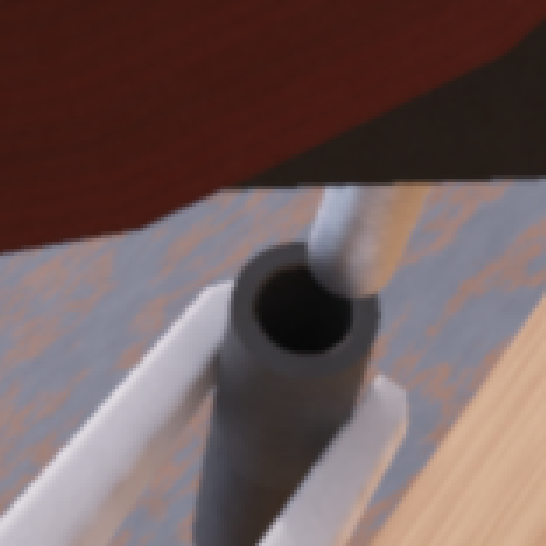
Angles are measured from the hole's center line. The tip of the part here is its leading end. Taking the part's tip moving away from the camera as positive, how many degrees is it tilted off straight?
7.9°

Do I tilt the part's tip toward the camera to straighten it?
Yes.

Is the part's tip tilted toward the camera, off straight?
No.

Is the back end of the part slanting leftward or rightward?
It slants rightward.

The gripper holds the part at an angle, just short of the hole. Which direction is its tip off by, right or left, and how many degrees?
Left, 2.1 degrees

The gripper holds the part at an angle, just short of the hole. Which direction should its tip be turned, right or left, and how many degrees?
Right, 2.1 degrees

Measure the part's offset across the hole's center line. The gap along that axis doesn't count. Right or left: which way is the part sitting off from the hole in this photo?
right

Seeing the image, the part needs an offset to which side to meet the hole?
The left

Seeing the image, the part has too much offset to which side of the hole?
The right

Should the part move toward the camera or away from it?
toward

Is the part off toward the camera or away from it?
away
